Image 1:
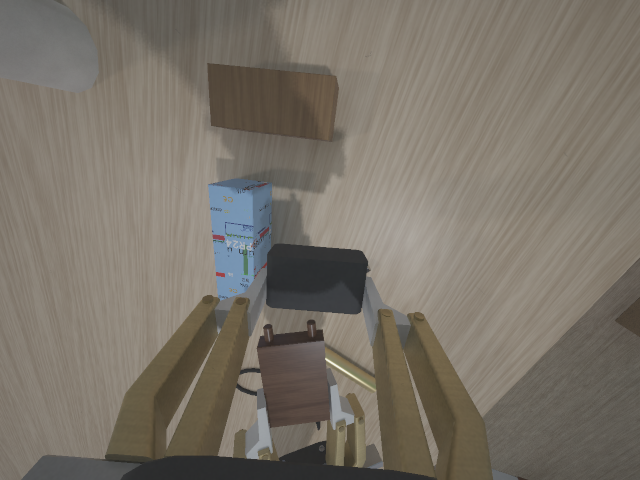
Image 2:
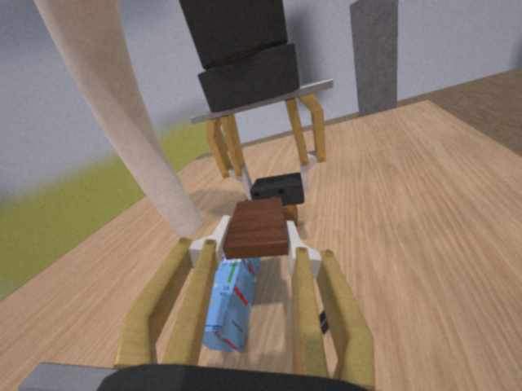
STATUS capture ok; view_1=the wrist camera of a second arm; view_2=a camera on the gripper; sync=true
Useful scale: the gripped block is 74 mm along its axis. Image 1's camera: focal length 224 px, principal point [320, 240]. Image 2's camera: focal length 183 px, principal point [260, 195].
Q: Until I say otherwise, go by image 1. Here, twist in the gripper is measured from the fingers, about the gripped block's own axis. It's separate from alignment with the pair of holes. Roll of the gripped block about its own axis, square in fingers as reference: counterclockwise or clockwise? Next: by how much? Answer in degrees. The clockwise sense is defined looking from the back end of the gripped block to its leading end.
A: Counterclockwise, 12 degrees
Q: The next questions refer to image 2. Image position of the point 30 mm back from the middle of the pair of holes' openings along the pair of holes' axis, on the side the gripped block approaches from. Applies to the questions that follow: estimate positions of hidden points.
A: [263, 207]
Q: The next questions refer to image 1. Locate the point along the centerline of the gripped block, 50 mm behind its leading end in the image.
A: [297, 388]
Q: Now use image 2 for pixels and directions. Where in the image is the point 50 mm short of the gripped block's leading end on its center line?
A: [257, 229]
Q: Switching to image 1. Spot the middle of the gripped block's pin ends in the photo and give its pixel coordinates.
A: [289, 323]
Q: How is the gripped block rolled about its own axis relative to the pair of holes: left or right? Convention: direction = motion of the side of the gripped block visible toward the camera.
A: Right
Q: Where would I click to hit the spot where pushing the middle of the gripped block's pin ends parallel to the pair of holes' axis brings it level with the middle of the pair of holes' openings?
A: [290, 304]
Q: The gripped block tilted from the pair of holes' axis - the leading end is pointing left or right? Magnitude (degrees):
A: Left, 9 degrees
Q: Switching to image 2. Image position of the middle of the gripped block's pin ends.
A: [260, 200]
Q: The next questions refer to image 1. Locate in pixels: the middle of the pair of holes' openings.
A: [301, 305]
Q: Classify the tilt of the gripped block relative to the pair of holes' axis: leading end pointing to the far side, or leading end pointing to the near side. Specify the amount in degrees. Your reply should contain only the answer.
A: Far side, 1 degree
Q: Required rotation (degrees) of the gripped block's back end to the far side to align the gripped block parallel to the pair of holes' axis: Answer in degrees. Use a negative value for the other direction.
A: 1
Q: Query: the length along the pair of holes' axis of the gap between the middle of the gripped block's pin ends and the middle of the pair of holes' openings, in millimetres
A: 13.3 mm
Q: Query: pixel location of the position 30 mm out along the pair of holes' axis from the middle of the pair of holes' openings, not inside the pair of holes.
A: [298, 347]
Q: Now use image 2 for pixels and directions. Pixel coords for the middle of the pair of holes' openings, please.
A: [268, 193]
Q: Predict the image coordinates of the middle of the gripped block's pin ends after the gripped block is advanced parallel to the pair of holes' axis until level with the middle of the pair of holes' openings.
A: [262, 194]
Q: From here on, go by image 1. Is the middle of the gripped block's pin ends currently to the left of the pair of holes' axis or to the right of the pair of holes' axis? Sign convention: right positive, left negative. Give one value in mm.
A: -6.7
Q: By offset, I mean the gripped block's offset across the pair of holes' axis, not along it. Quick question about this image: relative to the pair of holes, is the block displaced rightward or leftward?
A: It's displaced leftward.
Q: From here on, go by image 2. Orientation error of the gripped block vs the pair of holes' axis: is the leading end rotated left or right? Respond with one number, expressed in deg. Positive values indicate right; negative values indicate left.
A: -7
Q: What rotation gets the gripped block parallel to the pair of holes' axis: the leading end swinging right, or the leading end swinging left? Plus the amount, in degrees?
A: Right, 7 degrees
